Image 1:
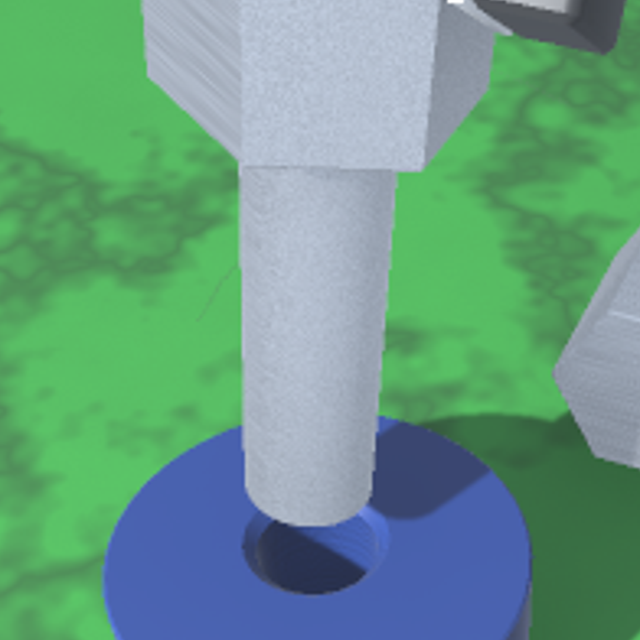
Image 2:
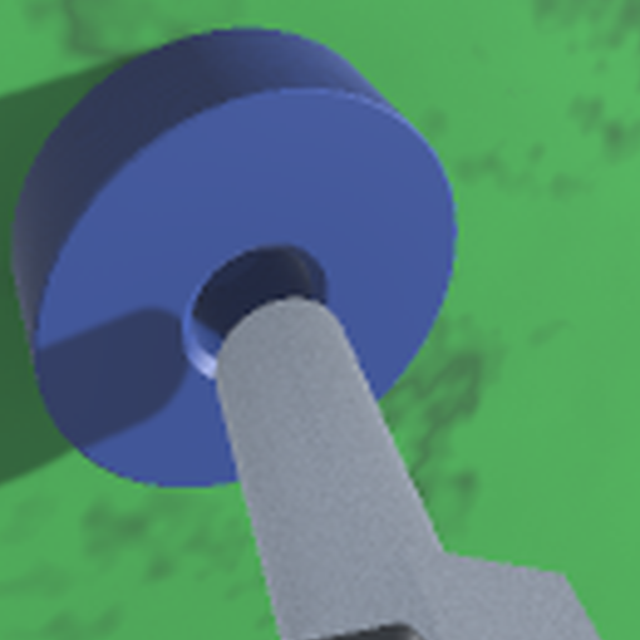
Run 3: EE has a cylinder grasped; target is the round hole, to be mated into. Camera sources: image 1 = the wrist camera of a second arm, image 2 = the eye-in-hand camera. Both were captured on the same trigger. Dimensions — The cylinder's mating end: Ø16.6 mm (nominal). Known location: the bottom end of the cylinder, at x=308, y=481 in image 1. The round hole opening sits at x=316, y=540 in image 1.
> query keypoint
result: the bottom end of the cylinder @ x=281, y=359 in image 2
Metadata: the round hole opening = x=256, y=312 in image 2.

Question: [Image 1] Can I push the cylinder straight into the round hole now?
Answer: No. Swing the cylinder's rear end 7° left, pivoting on its tip. Then push it straight in.
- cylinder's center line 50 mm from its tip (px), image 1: x=320, y=117
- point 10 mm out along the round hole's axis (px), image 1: x=308, y=487
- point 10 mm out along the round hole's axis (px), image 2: x=279, y=355
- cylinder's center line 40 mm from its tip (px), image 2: x=365, y=597
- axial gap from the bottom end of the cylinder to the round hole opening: 10.9 mm
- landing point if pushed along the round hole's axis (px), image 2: x=256, y=312
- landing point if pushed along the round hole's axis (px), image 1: x=316, y=539
